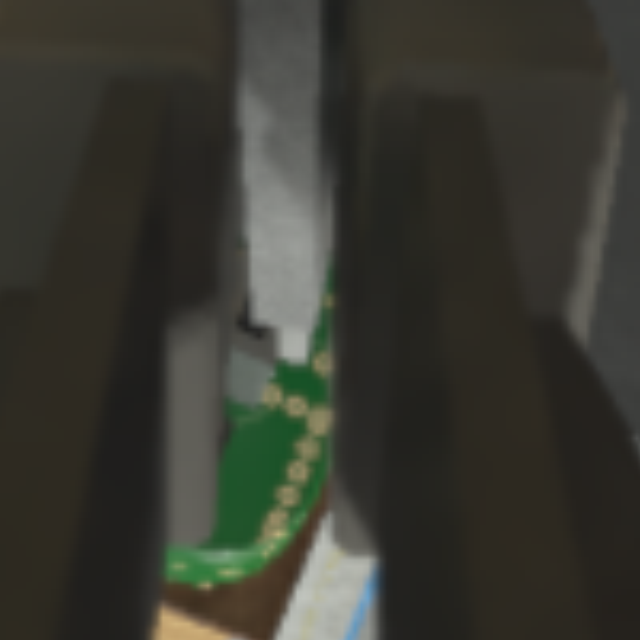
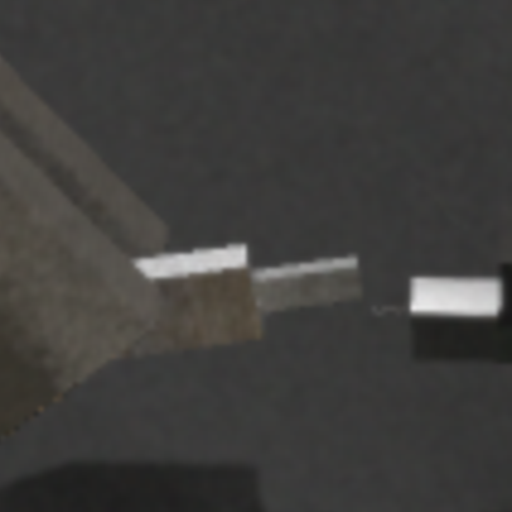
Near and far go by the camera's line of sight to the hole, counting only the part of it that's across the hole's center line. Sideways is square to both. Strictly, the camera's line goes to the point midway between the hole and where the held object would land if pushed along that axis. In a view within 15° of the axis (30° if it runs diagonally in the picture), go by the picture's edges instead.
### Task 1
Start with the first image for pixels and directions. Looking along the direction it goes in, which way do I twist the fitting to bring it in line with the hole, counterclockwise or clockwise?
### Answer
Twist it 9.9° clockwise.

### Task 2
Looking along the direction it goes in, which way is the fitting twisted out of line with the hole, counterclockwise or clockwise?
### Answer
It's twisted 9.9° counterclockwise out of line.

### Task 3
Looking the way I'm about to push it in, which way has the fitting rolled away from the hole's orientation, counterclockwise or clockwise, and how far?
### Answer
Counterclockwise, 9.9°.

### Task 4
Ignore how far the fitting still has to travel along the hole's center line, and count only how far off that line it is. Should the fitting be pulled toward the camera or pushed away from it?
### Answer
pushed

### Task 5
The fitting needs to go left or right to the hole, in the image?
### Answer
Left

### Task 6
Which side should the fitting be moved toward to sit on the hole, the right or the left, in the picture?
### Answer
left

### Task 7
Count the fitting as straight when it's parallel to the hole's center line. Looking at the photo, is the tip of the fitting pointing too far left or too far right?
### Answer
It's pointing too far right.

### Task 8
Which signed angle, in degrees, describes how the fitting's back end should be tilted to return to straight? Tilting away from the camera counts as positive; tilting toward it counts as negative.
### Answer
-4.2°

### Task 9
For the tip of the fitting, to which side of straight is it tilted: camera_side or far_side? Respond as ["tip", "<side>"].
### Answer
["tip", "camera_side"]

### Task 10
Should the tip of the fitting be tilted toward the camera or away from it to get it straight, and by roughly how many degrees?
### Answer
Away from the camera, 4.2°
